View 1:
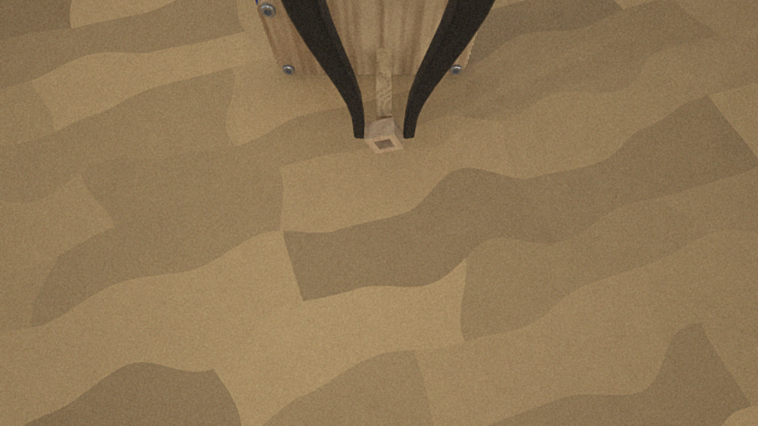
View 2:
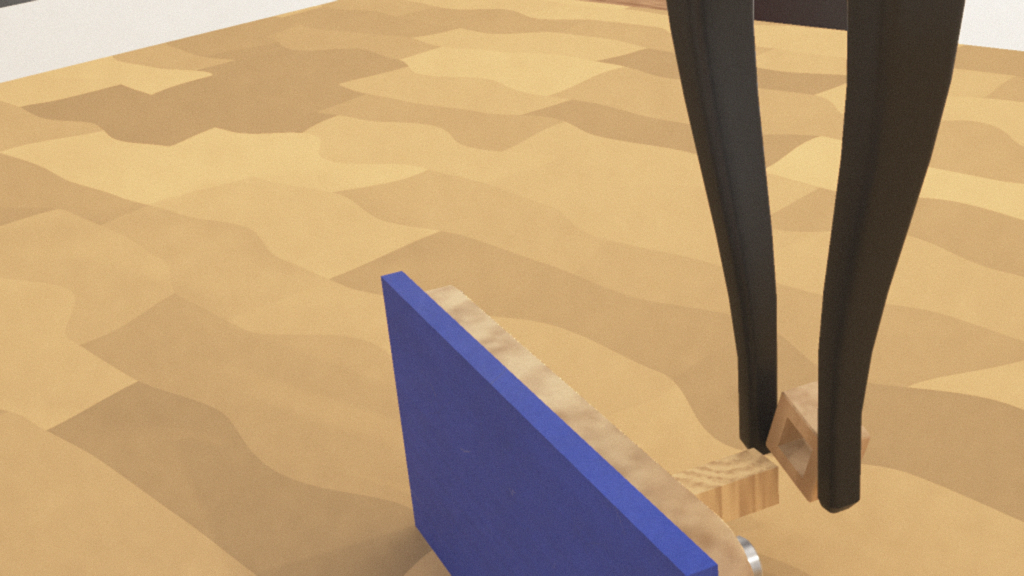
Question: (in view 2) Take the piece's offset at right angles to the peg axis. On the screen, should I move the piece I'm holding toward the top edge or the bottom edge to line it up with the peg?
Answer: bottom
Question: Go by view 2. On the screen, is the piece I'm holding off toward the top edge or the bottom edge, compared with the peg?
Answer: top
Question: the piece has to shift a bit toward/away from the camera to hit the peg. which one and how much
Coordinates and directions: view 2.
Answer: away, 2.0 mm
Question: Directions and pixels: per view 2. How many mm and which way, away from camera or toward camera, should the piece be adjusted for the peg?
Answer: 2.0 mm away from the camera.
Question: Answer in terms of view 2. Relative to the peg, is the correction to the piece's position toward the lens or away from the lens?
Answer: Away from the lens
